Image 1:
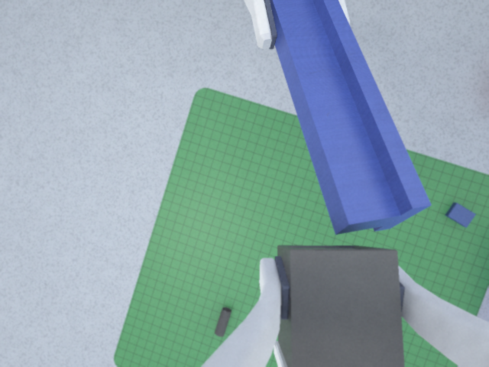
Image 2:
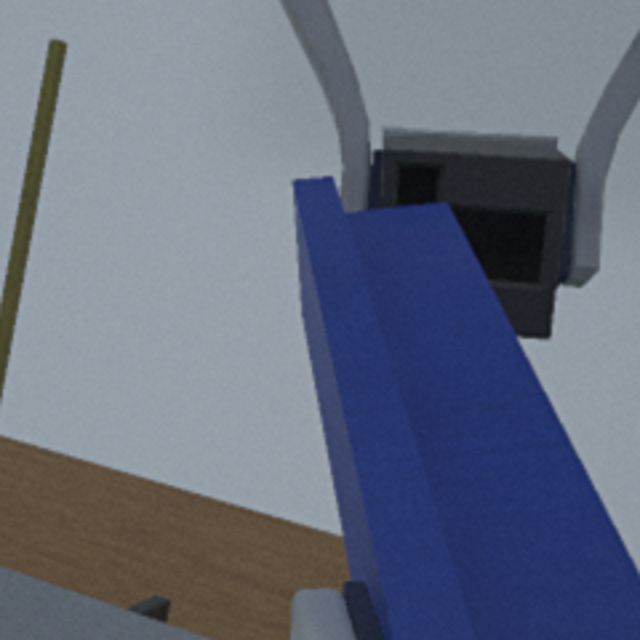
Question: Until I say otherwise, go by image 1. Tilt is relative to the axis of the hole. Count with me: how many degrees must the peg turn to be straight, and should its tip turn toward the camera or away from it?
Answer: 11 degrees, away from the camera.

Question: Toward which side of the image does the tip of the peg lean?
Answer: Right

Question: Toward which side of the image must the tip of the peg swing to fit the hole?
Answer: Left

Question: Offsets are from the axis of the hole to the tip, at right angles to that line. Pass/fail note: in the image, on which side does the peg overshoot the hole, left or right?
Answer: Right
